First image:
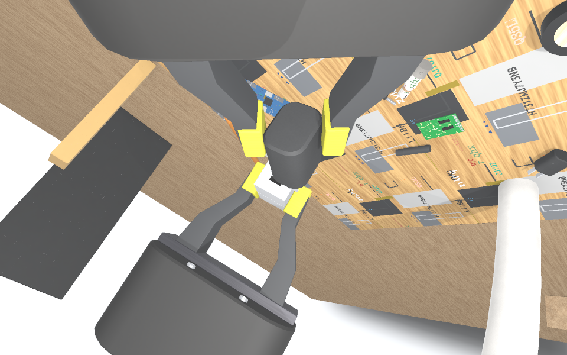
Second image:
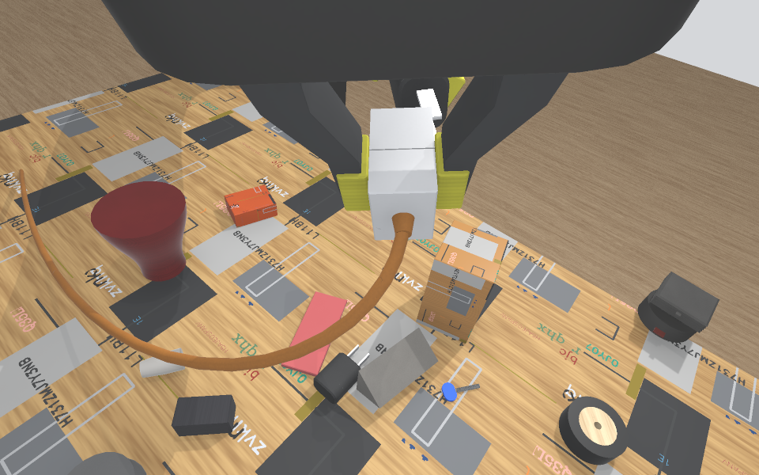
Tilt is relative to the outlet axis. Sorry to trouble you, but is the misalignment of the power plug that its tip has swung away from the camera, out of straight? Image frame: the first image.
No
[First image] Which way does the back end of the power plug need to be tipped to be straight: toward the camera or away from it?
The back end needs to be tipped toward the camera.
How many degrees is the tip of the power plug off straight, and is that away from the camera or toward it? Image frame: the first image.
10°, toward the camera
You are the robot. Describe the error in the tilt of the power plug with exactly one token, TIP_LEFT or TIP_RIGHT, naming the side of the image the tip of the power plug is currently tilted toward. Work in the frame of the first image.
TIP_RIGHT
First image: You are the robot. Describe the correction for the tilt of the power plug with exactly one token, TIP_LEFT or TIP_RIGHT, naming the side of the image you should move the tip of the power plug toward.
TIP_LEFT
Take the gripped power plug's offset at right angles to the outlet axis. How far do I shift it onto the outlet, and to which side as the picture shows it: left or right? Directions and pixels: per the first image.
9.7 mm to the left
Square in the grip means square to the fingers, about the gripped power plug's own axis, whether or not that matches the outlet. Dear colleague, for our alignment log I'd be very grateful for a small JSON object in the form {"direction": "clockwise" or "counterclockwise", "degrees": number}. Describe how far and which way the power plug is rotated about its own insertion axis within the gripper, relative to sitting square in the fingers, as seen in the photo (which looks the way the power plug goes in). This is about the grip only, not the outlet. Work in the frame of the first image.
{"direction": "clockwise", "degrees": 30}
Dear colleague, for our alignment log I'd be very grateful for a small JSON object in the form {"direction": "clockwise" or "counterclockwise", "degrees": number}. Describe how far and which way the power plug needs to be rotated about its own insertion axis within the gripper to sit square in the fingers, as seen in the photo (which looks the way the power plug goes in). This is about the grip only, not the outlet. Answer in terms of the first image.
{"direction": "counterclockwise", "degrees": 30}
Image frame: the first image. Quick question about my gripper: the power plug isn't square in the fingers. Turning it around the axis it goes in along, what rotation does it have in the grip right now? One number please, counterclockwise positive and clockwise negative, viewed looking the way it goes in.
-30°
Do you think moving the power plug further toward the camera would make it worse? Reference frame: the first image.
Yes
